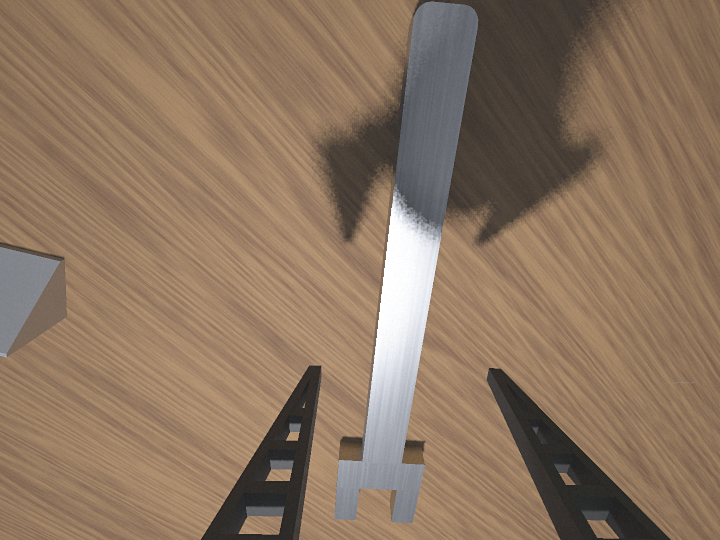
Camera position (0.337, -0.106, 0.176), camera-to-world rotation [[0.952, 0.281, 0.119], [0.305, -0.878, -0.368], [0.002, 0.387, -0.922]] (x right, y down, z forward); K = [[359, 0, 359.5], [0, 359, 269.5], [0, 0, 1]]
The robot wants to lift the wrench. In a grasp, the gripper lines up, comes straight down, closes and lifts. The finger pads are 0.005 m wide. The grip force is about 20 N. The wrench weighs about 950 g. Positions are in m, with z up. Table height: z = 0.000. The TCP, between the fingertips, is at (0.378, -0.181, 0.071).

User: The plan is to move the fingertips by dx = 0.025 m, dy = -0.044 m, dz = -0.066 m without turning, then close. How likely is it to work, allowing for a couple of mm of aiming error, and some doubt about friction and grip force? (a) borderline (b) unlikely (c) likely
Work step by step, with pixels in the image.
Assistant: Open fingertips: (354, 366) and (457, 368)
Their height above the table: 0.005 m
Way in: clear.
The fingers overlap it by 0.010 m from their tips.
Width at the pads: 0.024 m
Once gripped, the pads press on it head-on.
Weight: about 950 g
Center of mass: (395, 353), 0.012 m horizontally from the middle of where it's gripped
The pads can hold that.
Answer: c

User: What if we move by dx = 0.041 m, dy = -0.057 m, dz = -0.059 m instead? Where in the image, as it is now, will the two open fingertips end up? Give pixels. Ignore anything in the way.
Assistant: (373, 398) and (475, 400)

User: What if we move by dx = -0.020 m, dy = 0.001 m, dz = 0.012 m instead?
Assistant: (258, 376) and (445, 379)
